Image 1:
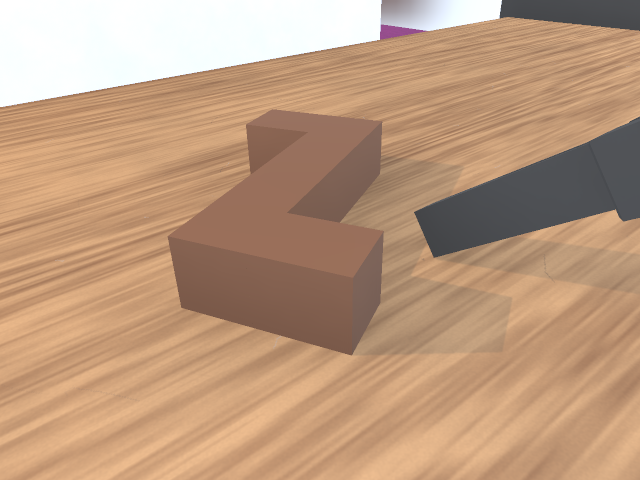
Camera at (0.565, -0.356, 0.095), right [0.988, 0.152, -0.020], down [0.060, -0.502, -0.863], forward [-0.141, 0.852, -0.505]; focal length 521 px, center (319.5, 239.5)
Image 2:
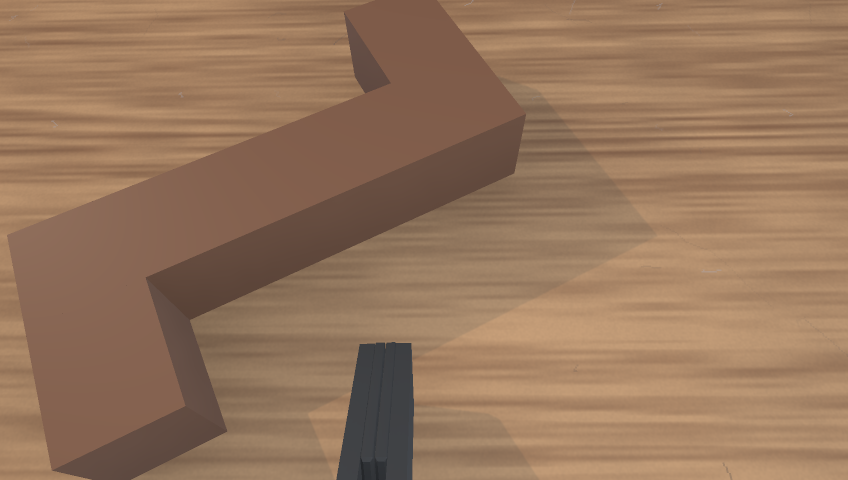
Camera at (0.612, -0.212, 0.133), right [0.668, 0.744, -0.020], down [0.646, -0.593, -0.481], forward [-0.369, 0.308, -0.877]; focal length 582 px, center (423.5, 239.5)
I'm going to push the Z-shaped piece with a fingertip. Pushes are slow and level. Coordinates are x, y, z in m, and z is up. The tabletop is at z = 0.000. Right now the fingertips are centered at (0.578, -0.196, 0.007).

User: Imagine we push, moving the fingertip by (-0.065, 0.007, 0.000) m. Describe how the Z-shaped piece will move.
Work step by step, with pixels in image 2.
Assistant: The push goes from (387, 373) to (249, 176).
In image 2, it goes mostly up.
The center of mass is at (291, 200). Projected to the push's height, it's at (296, 211).
The push's line passes left of the center of mass.
Pushing up, left of the center of mass, turns it clockwise.
Answer: It slides, and turns clockwise by about 25° (seen from above).
